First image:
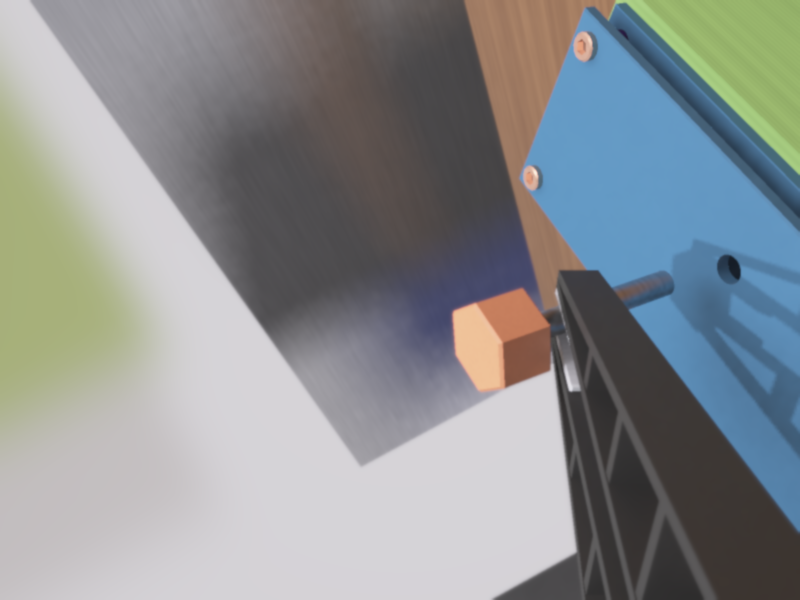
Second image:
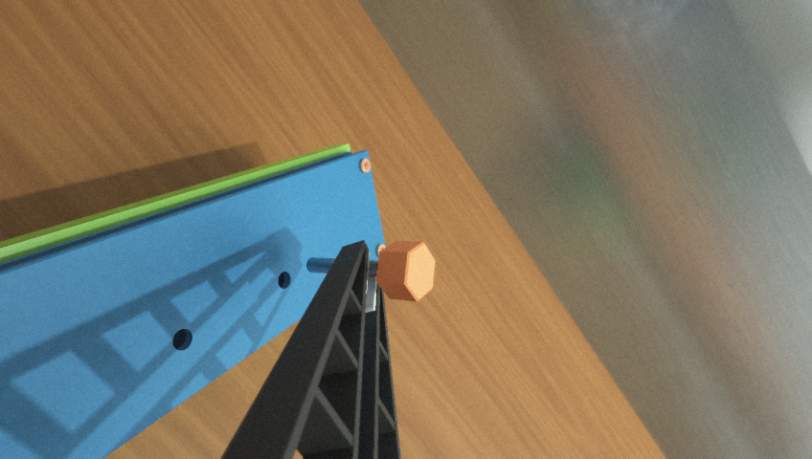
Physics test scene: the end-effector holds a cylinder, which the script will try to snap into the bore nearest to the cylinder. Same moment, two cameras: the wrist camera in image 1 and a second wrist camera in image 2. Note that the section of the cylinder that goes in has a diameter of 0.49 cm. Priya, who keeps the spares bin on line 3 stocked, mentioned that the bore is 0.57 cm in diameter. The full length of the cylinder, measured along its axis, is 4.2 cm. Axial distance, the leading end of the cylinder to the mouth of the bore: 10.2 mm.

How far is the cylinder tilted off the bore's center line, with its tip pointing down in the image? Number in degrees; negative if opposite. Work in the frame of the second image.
0
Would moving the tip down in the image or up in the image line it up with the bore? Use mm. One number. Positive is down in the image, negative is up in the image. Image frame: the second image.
5.6
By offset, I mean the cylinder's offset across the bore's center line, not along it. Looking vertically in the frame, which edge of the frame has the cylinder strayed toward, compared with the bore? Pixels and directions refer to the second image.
The top edge
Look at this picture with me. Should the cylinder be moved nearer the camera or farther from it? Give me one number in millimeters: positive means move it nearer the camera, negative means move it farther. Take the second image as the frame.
+1.3 mm
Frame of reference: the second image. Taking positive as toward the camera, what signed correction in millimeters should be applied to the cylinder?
+1.3 mm
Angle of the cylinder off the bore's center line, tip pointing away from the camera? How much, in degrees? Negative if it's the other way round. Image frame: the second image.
2
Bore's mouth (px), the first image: (728, 269)
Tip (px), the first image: (664, 282)
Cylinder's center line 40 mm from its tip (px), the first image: (484, 346)
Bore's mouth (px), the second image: (284, 280)
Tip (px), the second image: (311, 264)
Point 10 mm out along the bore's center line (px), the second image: (307, 282)
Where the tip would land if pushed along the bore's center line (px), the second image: (289, 263)
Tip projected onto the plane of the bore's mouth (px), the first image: (705, 270)
